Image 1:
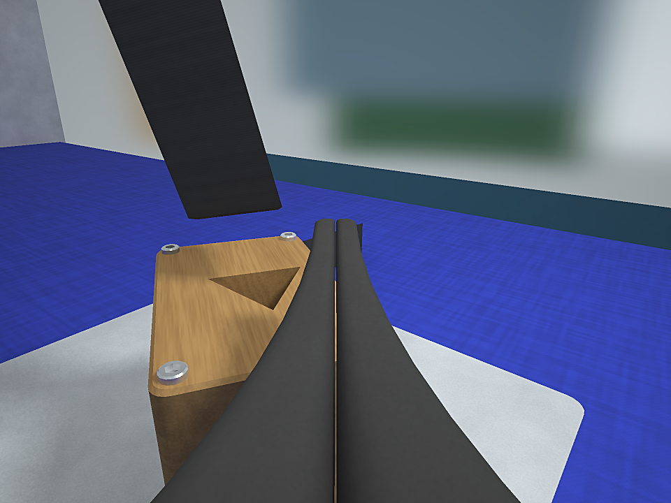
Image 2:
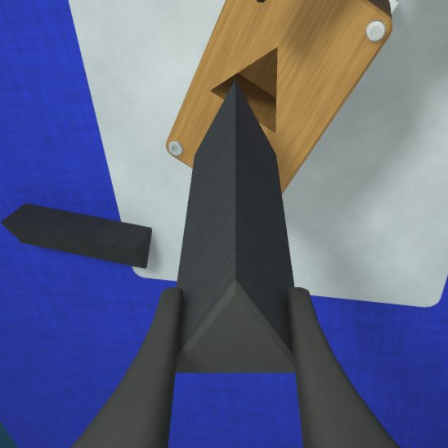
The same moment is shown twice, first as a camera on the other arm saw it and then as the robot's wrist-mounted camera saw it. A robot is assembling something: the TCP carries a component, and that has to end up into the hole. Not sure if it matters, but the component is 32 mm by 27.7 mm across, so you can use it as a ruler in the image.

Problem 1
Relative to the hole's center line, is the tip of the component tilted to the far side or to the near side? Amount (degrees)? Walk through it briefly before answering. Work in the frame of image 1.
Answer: If it were straight, the component would be seen about 75° from end-on
It's seen about 71° from end-on
Its tail end leans 75 - 71 = 4° to the near side, so its tip points to the far side
So: 4 degrees to the far side
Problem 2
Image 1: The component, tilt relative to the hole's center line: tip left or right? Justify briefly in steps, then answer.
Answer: Tip at (246,203)
50 mm back along its center line: (189,36)
If it were straight, that would be at (235,32)
The difference has a component of 45.3 px left
At about 3.73 px/mm, that's 45.3 / 3.73 = 12.1 mm
Its tail end leans asin(12.1 / 50) = 14° that way, so its tip points right
So: Right
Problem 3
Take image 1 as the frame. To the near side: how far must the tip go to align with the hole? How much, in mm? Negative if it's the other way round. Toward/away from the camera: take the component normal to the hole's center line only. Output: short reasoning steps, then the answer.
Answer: Image 1: tip at (246,203), hole at (261,283)
Image 2: tip at (235,130), hole at (253,91)
Let g be the gap along the axis, d the offset away from image 1's camera, and s the offset to the right in image 1
s ≈ -3.2 mm
In image 1 it looks 26.0 mm out along the axis: 0.9 g + 0.43 d + 0.01 s = 26.0
In image 2 it looks 14.3 mm out along the axis: 0.31 g + 0.95 d + 0.03 s = 14.3
Solving: g = 25.7 mm, d = 6.8 mm
So: 6.8
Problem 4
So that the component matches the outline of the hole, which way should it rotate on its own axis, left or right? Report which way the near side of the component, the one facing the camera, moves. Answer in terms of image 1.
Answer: Left
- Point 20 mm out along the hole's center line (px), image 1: (257,226)
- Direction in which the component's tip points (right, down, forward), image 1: [0.21, 0.86, 0.45]
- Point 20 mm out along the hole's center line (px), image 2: (242,105)
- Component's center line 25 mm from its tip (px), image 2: (235,161)
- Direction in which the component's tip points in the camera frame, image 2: [0.00, -0.71, 0.70]
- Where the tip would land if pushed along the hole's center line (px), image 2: (250,110)
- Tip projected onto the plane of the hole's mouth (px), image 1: (250,275)
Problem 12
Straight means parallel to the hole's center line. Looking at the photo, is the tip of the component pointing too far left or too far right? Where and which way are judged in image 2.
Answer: It's pointing too far left.
